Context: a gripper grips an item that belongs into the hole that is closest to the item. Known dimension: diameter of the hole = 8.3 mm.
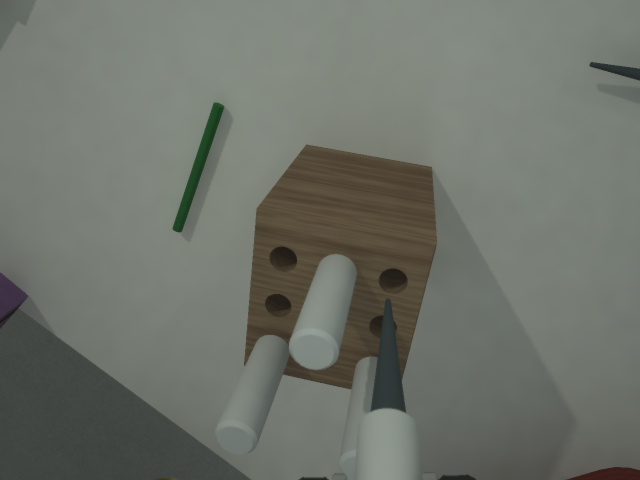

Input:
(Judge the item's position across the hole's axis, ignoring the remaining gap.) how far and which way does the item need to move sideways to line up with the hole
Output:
0.8 mm right
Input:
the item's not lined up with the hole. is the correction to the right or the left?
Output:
to the right
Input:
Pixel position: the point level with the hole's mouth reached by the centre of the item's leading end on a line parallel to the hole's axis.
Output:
[390, 281]
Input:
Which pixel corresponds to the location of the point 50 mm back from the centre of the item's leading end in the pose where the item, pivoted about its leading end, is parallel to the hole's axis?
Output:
[372, 445]
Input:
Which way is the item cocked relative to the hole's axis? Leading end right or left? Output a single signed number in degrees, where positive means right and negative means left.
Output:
-3
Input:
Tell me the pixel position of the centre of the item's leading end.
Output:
[388, 300]
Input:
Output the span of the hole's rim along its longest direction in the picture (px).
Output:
29 px
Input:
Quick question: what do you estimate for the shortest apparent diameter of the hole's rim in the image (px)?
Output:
25 px
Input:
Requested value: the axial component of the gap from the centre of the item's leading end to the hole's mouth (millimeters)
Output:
10.4 mm
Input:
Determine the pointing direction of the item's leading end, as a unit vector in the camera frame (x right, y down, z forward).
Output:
[0.10, -0.42, 0.90]
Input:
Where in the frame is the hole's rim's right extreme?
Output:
[407, 282]
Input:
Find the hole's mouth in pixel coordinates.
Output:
[393, 281]
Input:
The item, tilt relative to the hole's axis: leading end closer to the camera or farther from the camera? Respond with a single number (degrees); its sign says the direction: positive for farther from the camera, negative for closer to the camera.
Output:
0
